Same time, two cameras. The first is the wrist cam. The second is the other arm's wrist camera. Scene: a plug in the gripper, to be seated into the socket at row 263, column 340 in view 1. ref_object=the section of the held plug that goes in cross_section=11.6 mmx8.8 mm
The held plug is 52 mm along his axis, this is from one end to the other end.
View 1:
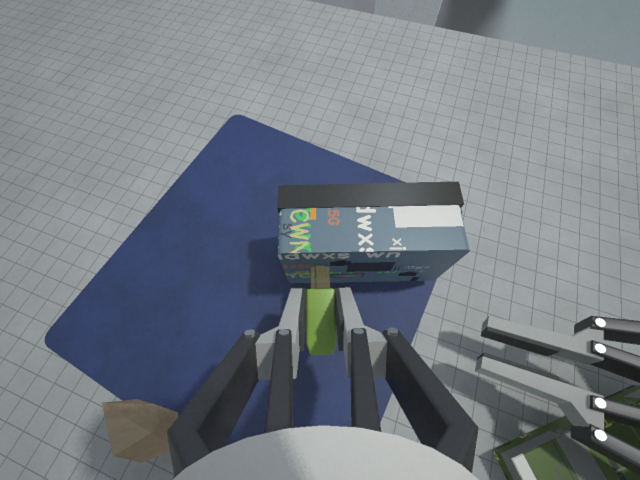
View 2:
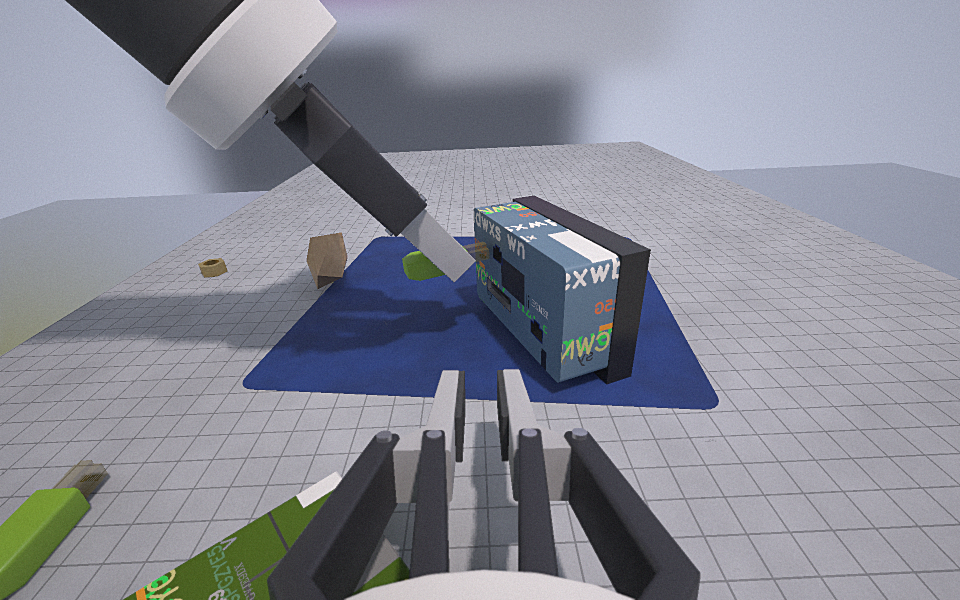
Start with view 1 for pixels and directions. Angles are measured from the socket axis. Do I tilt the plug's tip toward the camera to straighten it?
No.

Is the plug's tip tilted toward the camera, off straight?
Yes.

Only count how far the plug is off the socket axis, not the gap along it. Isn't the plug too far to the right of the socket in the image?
No

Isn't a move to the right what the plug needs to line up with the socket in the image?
Yes
